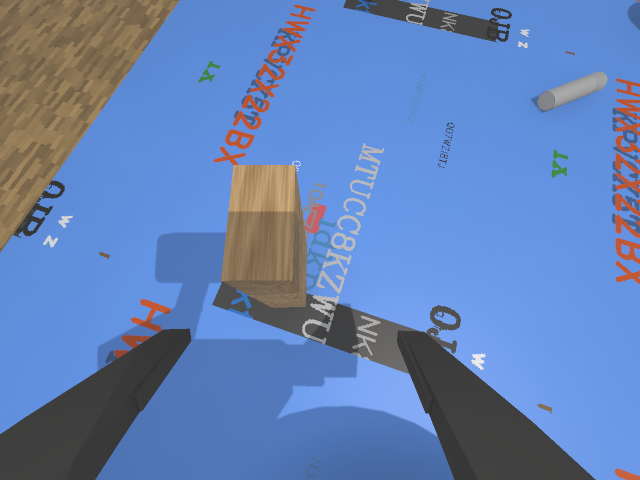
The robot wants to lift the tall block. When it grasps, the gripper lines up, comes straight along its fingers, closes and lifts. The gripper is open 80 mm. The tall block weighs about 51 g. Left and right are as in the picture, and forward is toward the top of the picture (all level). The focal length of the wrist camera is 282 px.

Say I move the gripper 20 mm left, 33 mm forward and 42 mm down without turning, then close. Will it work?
Yes

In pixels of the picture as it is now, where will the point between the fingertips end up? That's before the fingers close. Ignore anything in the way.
(266, 272)

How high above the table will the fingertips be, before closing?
24 mm

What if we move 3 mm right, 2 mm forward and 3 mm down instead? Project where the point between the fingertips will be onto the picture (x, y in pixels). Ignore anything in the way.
(301, 330)

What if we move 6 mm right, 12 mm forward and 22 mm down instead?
(311, 308)

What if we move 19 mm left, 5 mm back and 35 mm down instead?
(262, 345)

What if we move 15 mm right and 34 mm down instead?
(329, 334)
